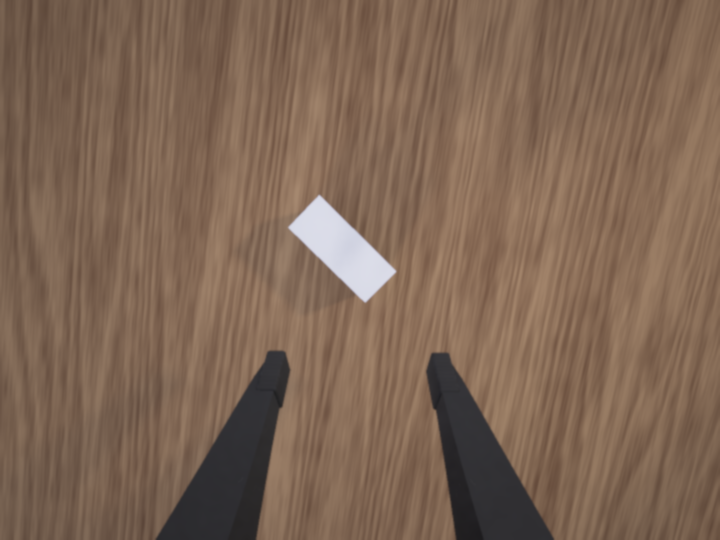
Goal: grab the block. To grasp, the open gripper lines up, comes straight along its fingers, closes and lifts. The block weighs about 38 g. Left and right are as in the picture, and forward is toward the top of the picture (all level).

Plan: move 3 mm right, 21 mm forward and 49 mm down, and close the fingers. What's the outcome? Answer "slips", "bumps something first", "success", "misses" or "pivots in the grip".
slips

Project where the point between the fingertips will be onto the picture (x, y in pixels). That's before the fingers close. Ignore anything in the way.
[363, 293]

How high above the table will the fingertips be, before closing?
14 mm
